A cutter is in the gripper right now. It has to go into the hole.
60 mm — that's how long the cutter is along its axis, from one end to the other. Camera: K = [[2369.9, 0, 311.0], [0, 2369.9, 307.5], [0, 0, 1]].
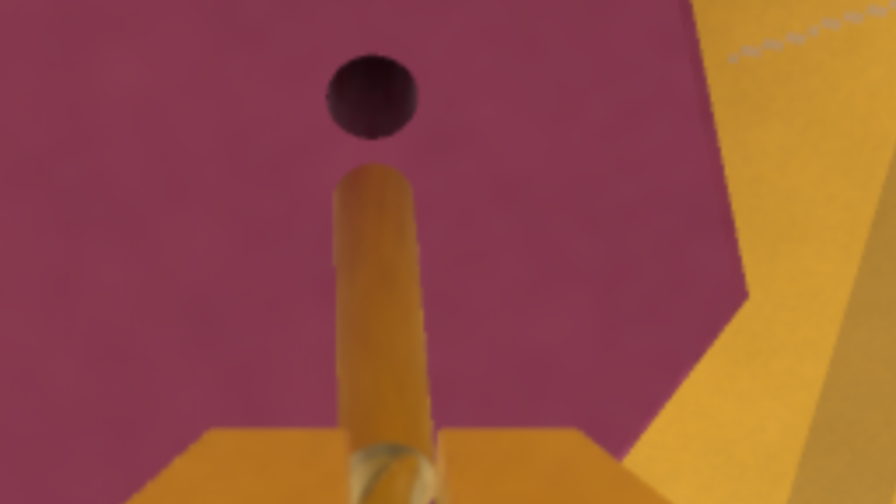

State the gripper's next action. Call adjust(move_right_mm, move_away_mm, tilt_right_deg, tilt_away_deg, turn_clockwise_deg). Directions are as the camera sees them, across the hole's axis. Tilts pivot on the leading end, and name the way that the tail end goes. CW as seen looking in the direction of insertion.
adjust(0.2, 0.0, 0, -1, 0)
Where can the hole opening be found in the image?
(372, 97)
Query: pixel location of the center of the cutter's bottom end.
(373, 195)
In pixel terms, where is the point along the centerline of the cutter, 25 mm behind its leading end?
(386, 462)
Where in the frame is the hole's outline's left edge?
(326, 100)
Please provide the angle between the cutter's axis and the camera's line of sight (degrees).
27 degrees
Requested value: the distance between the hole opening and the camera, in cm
13.5 cm
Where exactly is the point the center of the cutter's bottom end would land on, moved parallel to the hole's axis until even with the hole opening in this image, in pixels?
(368, 97)
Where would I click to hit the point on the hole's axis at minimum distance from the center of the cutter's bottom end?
(377, 195)
